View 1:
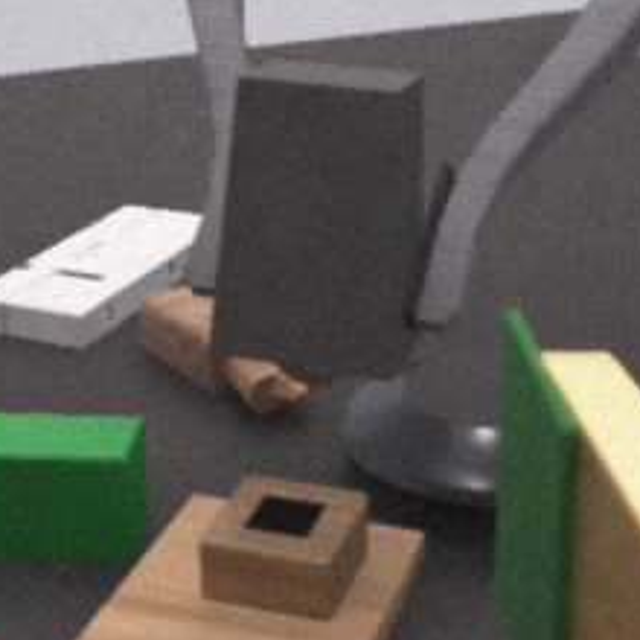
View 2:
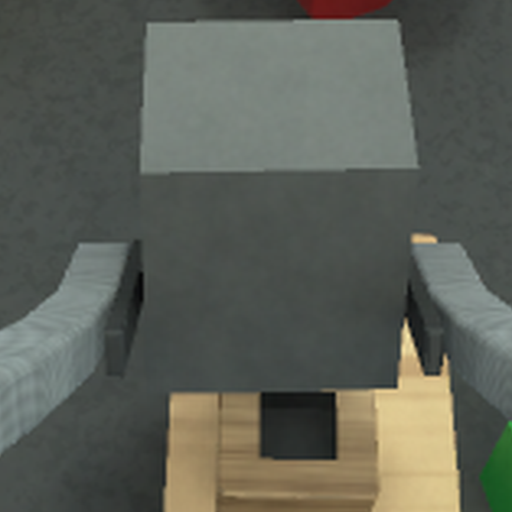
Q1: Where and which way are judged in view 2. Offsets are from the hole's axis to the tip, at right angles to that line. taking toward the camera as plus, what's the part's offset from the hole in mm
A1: +0.9 mm

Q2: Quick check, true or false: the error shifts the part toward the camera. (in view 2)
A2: True

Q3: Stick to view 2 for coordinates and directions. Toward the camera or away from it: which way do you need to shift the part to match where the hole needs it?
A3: Away

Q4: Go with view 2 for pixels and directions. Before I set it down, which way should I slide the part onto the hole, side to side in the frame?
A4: Right

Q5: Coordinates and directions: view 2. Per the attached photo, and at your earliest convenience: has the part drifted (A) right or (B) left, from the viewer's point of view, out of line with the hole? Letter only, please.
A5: B

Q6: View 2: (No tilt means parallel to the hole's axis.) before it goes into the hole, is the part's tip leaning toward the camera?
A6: no

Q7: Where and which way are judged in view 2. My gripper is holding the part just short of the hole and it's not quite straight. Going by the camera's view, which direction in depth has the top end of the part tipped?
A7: Toward the camera

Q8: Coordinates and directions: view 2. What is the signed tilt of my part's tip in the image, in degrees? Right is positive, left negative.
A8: 2°
